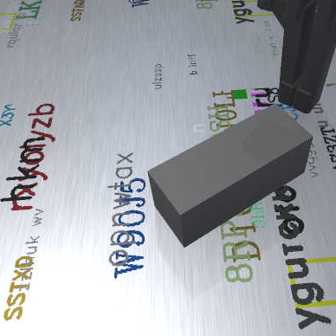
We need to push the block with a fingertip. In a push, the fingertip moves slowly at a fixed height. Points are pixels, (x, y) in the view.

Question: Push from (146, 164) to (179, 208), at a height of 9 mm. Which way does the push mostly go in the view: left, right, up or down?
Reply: down

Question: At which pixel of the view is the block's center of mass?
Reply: (232, 171)

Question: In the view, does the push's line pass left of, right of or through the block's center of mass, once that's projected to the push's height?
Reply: Left of it

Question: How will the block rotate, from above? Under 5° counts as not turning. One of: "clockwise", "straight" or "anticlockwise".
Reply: anticlockwise
